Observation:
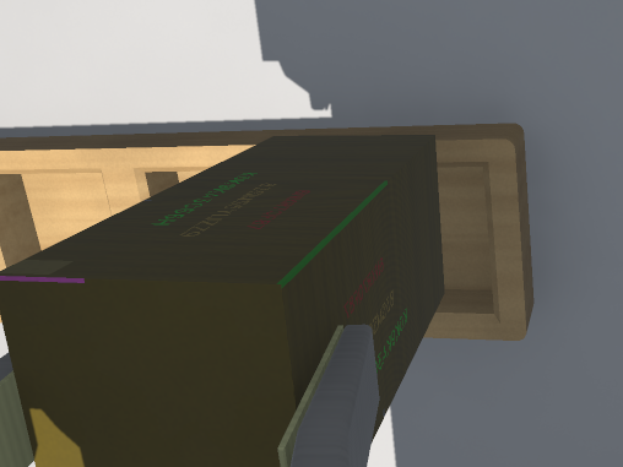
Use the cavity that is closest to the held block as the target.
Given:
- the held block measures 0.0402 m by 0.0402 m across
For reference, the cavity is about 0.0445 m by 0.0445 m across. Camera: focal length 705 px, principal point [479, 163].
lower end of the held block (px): [360, 215]
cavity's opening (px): [410, 244]
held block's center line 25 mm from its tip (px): [322, 253]
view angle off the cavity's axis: 29°
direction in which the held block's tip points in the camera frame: [0.16, -0.25, 0.95]
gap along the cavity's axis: 24 mm
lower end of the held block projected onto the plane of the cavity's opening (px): [390, 184]

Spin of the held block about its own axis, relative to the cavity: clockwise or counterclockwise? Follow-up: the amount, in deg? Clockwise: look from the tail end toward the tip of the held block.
1° clockwise

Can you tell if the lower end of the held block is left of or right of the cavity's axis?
left

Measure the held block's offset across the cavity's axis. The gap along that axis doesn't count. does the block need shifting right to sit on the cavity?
yes

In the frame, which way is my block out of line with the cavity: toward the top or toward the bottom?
top

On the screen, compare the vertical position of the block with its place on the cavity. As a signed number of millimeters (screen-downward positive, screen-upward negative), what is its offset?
-18 mm

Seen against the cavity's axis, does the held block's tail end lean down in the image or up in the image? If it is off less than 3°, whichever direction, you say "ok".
ok

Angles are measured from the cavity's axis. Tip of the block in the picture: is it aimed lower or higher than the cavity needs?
lower
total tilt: 3°
